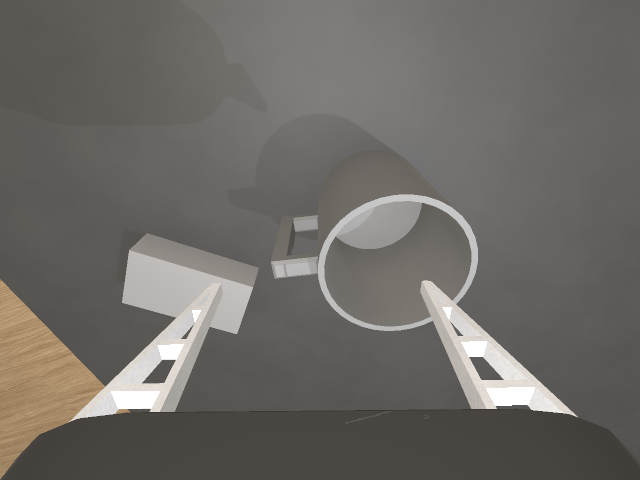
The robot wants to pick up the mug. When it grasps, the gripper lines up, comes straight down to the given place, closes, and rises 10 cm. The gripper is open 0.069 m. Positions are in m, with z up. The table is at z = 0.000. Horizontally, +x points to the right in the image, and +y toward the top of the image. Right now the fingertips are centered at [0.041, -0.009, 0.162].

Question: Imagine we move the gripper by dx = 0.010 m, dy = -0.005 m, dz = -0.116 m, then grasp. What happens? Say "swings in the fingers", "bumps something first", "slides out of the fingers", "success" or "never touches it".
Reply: swings in the fingers

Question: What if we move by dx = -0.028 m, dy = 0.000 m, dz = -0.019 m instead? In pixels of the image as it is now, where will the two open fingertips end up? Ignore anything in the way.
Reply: [163, 260] and [337, 258]

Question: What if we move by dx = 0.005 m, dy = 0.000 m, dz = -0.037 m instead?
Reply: [254, 240] and [409, 238]

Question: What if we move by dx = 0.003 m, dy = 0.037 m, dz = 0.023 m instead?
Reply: [190, 213] and [481, 210]

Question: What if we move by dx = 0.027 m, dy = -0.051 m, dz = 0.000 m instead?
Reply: [304, 389] and [470, 387]

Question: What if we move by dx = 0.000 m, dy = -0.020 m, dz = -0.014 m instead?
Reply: [237, 308] and [405, 306]

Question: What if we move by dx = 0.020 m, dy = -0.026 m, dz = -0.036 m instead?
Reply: [289, 289] and [434, 288]

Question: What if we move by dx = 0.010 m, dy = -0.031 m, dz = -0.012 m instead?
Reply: [262, 333] and [426, 331]

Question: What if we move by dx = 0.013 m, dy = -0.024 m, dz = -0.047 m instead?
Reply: [278, 273] and [415, 272]
